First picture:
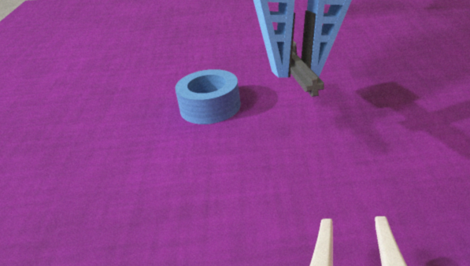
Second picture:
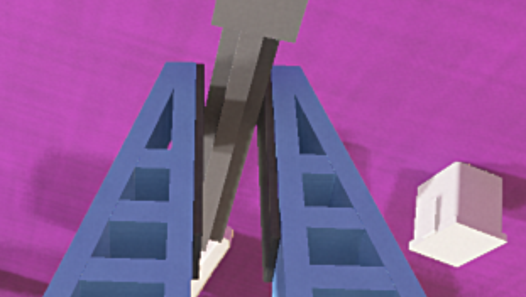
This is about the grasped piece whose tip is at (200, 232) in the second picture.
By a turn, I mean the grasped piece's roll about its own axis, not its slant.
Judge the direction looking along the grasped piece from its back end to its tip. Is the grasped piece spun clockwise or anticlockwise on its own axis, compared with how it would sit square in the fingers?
clockwise
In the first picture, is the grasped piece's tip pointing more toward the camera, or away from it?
toward
